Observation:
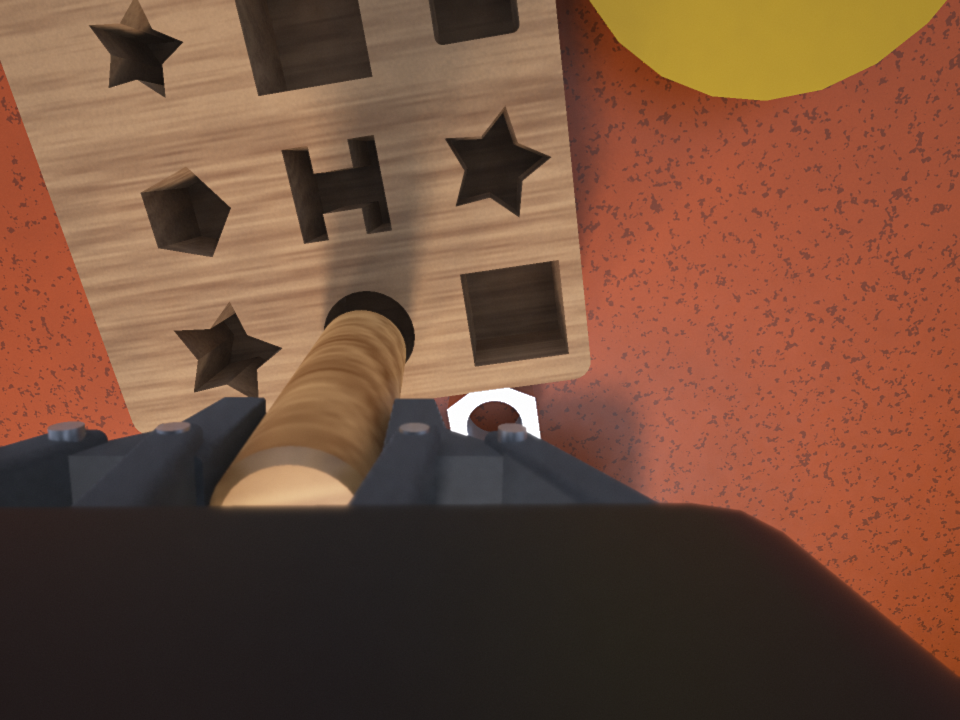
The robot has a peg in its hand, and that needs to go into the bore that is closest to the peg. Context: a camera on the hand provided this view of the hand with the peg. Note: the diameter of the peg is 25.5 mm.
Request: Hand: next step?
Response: Tilt the peg's back end 5° left, pivoting on its tip. Shift the peg 2 mm right and 4 mm up in the image. Then push it straight in.
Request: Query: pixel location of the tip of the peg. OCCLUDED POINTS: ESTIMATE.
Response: [363, 350]
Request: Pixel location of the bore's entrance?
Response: [369, 335]
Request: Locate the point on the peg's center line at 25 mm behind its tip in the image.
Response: [352, 378]
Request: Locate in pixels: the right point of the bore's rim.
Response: [414, 336]
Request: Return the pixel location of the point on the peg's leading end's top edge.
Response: [361, 315]
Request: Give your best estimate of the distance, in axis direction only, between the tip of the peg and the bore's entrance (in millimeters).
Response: 1 mm
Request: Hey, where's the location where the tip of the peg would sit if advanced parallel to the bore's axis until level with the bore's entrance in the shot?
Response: [364, 349]
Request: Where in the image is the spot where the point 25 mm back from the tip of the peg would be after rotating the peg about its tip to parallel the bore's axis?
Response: [344, 380]
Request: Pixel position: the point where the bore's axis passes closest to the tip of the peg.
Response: [368, 336]
